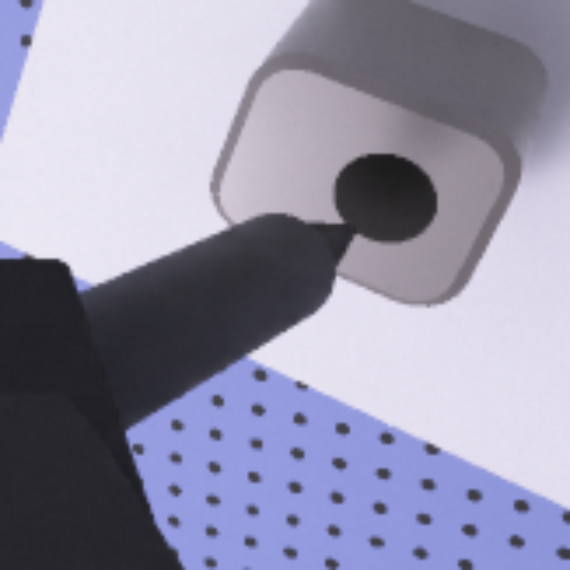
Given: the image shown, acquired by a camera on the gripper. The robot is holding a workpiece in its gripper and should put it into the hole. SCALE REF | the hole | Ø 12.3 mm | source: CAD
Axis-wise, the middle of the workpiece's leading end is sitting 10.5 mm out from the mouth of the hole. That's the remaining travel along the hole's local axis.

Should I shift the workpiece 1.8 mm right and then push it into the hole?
No. Tilt the workpiece's back end 11° right and 11° away from the camera, pivoting on its leading end. Then make that move, and push it straight in.

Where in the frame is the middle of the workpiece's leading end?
(352, 229)

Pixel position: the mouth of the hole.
(384, 198)

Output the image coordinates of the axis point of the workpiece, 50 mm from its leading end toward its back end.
(186, 316)
